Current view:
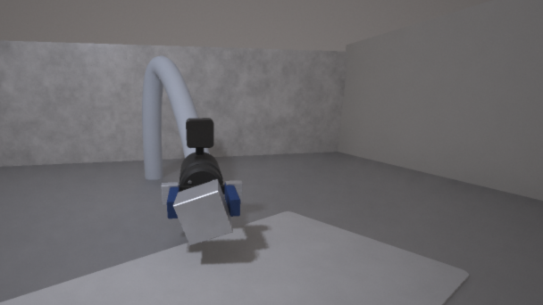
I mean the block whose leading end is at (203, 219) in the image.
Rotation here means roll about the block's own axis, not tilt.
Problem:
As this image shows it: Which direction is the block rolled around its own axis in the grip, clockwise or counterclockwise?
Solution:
counterclockwise
